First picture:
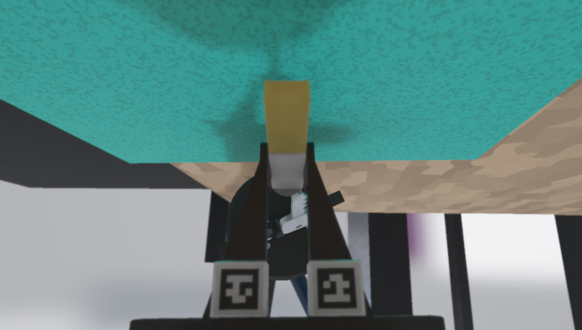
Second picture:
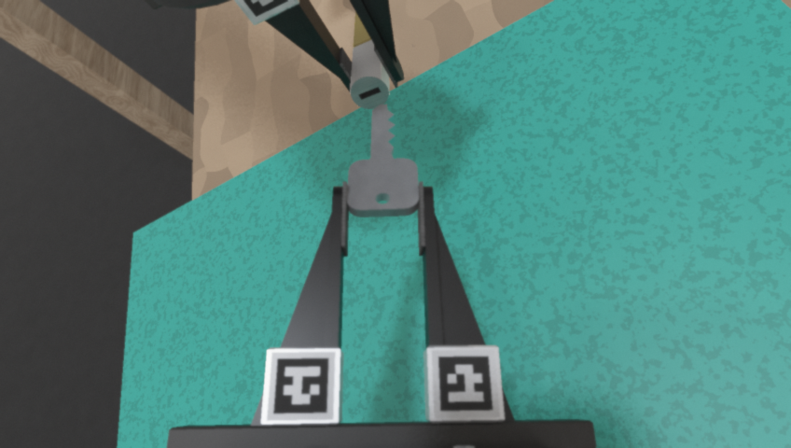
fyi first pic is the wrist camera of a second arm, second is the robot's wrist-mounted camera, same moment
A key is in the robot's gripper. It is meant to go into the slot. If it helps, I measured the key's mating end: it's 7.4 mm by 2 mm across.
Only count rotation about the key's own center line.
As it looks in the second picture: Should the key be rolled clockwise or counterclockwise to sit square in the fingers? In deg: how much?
Clockwise, 3.0 degrees
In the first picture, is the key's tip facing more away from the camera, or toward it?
Toward
